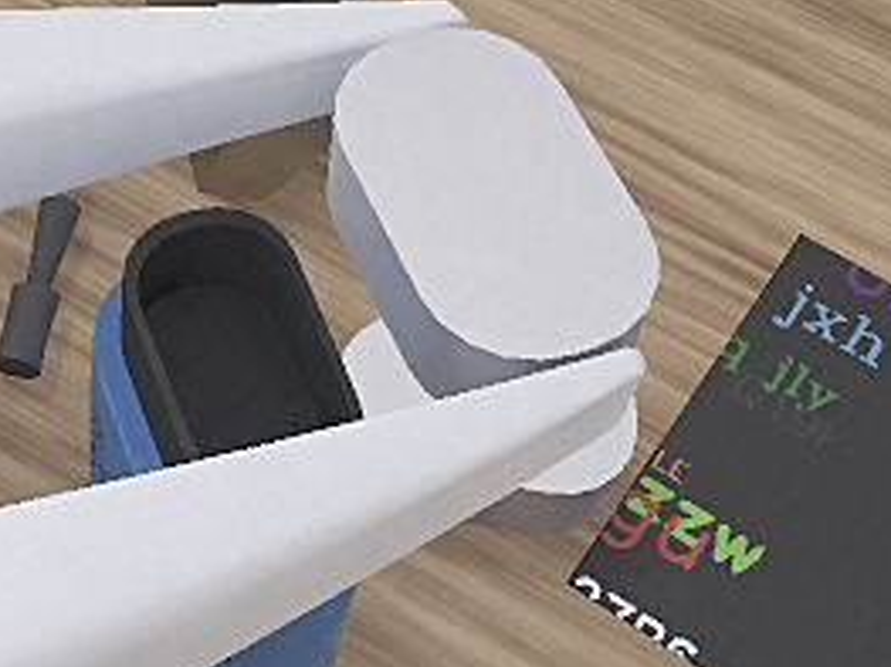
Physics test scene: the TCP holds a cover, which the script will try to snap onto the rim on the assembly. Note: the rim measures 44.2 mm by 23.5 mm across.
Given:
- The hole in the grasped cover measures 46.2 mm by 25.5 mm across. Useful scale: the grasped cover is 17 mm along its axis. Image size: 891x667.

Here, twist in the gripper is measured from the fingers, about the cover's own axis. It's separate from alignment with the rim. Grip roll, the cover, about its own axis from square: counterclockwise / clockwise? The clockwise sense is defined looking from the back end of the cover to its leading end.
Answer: counterclockwise
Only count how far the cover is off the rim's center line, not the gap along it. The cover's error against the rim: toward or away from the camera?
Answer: Away
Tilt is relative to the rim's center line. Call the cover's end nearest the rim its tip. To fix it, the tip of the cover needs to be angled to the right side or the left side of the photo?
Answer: It needs to be angled to the left side.
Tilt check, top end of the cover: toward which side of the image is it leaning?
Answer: Left
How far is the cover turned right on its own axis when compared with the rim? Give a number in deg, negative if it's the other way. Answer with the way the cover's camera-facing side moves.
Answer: 1.8
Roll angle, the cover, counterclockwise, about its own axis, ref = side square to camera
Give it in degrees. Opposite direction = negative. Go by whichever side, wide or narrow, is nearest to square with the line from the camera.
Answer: 35.3
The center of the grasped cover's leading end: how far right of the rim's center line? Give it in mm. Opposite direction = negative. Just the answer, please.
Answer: 26.5
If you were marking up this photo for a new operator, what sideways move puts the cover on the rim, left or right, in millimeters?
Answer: Left, 26.5 mm
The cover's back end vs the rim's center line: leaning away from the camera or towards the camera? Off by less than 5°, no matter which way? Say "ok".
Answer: ok
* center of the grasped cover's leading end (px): [475, 260]
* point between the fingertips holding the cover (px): [539, 203]
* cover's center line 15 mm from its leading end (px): [489, 194]
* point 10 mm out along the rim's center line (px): [246, 310]
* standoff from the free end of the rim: 4.0 mm
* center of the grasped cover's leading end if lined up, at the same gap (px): [243, 334]
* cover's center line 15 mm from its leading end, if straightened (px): [494, 197]
